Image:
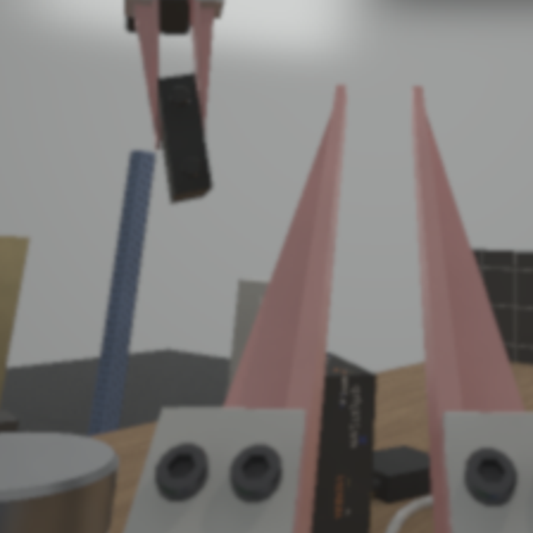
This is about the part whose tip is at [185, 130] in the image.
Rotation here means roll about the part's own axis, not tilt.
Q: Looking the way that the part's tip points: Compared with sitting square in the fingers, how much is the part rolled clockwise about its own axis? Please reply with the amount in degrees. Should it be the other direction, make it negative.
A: +8

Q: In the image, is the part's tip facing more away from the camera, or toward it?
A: toward

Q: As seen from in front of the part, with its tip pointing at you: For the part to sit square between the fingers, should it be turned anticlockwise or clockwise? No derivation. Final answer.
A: clockwise

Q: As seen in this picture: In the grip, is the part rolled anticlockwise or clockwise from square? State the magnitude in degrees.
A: anticlockwise, 8°
